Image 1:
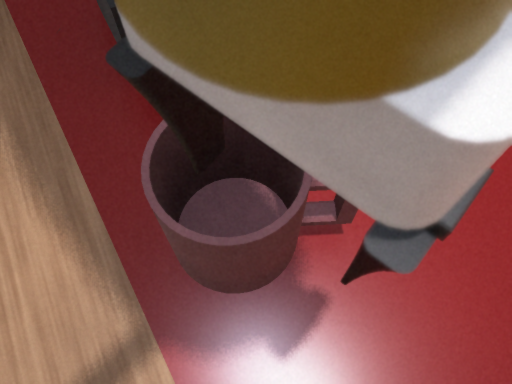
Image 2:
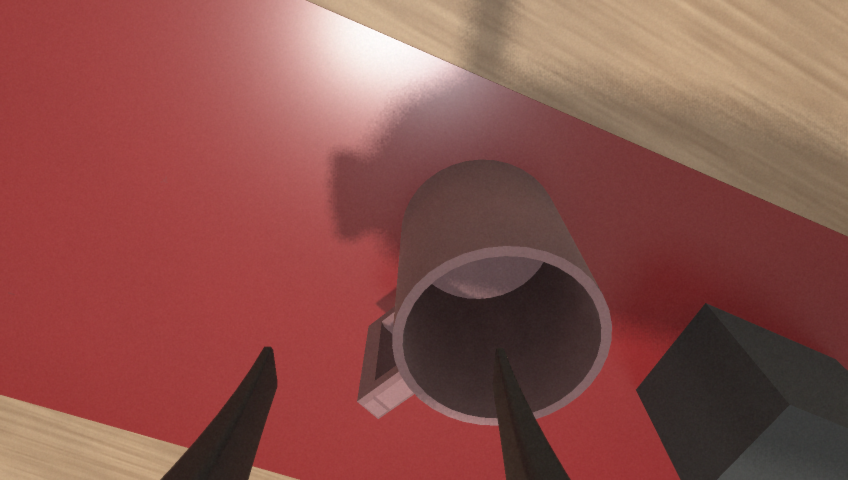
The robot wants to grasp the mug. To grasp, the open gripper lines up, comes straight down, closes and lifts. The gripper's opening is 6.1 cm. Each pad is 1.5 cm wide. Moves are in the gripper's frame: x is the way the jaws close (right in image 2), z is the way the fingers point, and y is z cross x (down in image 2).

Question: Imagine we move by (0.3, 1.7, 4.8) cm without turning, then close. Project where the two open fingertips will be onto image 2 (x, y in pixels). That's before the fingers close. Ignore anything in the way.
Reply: (319, 318) and (485, 319)

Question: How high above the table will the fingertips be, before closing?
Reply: 6.6 cm

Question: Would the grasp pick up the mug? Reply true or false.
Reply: true

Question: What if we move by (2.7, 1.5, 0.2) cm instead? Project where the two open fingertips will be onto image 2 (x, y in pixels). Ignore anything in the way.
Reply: (373, 403) and (580, 405)

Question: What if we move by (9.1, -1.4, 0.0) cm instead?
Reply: (610, 327) and (836, 329)

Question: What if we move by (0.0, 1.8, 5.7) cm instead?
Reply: (315, 308) and (474, 309)

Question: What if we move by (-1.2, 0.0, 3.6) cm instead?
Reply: (266, 295) and (447, 296)

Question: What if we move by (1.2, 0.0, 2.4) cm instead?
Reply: (330, 316) and (522, 318)

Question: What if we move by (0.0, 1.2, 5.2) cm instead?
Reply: (312, 301) and (476, 302)

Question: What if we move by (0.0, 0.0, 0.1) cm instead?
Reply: (276, 362) and (493, 364)

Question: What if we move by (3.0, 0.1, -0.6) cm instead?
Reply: (381, 383) and (607, 384)
